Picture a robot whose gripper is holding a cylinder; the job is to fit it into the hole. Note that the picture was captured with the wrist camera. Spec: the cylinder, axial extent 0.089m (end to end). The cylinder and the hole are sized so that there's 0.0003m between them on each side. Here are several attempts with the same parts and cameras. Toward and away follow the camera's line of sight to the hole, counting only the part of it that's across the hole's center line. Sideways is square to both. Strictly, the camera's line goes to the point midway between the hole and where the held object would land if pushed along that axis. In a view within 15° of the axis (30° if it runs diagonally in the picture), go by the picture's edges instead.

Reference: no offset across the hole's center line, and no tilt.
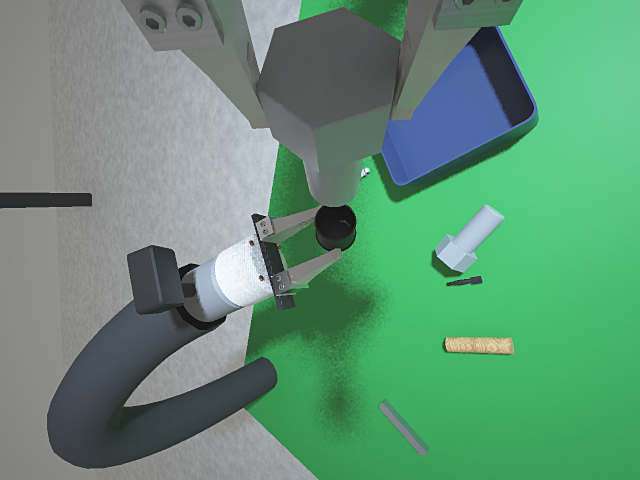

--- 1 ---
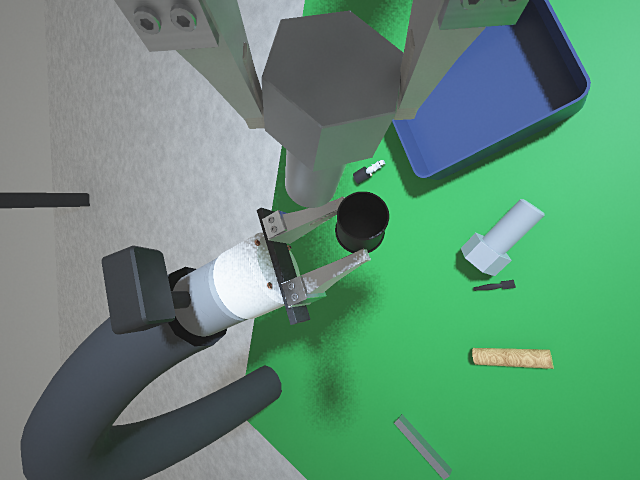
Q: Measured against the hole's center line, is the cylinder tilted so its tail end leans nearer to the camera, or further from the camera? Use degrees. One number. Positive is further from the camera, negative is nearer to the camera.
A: +1

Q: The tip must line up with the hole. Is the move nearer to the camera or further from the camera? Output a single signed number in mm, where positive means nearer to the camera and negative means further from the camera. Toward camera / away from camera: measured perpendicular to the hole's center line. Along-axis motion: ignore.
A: +12.1

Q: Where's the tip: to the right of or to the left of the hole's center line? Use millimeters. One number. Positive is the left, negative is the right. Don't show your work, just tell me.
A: +32.2

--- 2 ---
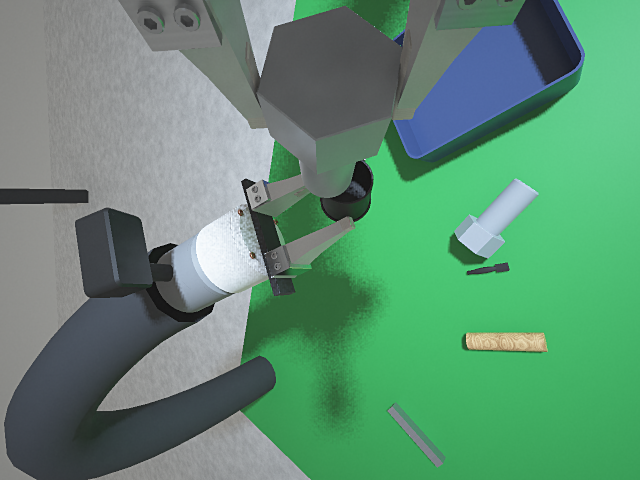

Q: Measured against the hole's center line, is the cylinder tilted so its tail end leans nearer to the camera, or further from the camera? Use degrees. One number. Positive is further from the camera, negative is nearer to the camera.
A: -6

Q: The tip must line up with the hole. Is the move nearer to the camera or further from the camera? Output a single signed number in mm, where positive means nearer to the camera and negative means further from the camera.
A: -0.2

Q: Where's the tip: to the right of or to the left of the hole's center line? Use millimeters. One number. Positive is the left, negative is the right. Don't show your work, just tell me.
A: +12.1

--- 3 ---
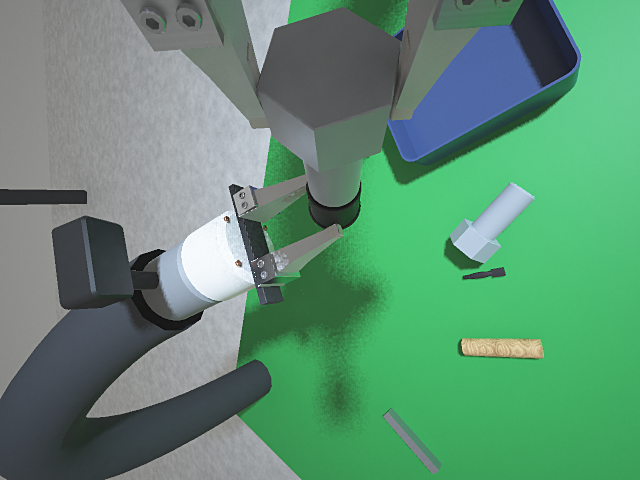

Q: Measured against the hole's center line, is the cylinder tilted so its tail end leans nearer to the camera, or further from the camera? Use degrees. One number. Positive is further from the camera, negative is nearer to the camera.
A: 0

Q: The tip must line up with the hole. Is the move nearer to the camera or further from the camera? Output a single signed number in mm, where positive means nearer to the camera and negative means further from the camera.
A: +0.1

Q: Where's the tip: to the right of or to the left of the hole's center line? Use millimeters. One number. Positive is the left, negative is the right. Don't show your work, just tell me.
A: -0.2

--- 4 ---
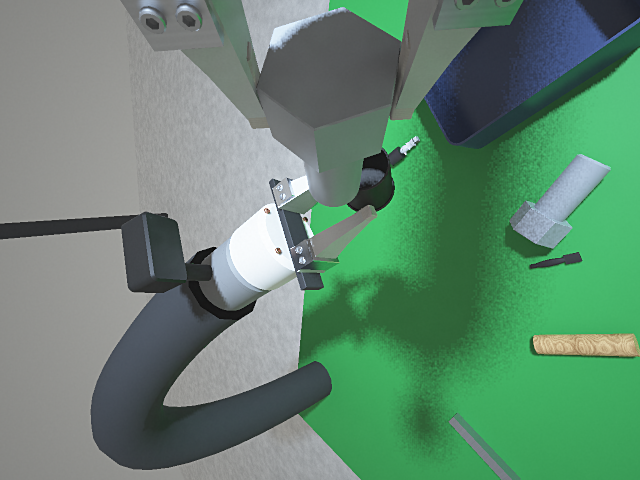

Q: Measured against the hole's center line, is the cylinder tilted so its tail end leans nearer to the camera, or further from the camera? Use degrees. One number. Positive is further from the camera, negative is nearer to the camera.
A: -5

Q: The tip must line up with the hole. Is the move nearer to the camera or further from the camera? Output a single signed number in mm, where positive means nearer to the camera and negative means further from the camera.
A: -7.0

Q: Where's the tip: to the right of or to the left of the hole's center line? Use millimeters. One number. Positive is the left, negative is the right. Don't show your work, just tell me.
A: +19.5

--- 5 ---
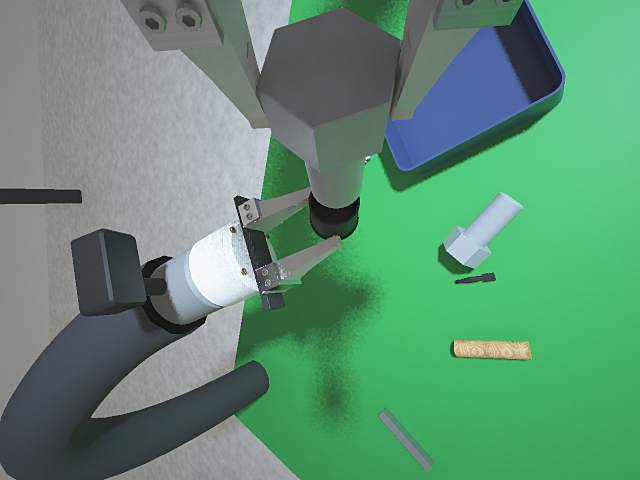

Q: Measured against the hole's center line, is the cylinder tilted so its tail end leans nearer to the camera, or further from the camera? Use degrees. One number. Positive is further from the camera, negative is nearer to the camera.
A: +1

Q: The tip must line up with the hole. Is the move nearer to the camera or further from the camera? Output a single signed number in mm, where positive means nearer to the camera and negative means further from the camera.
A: +2.2

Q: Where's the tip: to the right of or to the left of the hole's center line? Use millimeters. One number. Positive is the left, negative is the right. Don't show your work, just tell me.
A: -1.5

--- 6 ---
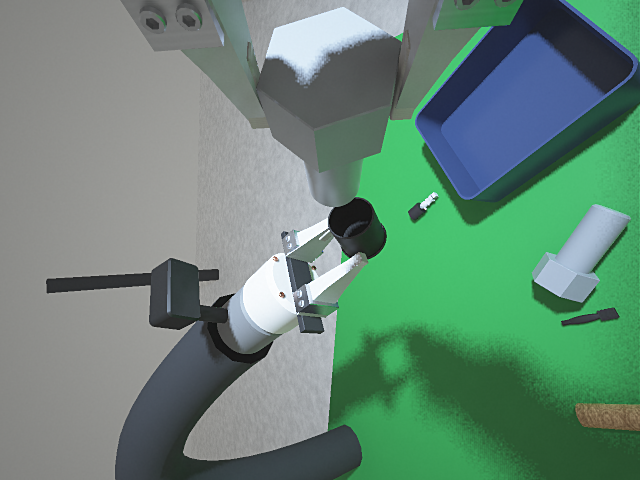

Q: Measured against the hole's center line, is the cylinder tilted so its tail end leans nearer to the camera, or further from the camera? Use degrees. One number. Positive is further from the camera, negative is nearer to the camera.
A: -20

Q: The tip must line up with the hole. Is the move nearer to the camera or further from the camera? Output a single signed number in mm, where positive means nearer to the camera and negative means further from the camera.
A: +1.8

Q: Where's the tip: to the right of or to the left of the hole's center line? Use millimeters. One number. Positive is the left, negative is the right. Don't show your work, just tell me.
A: -1.6
